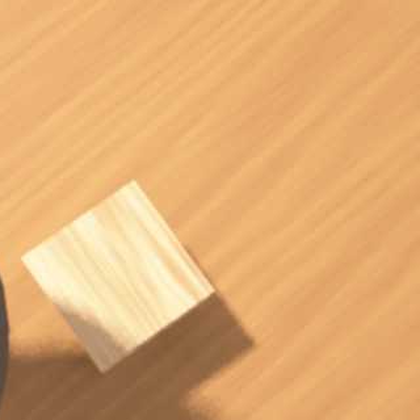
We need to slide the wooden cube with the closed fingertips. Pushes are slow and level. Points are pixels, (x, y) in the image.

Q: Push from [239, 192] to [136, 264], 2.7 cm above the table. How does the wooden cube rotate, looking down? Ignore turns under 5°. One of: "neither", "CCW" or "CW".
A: neither
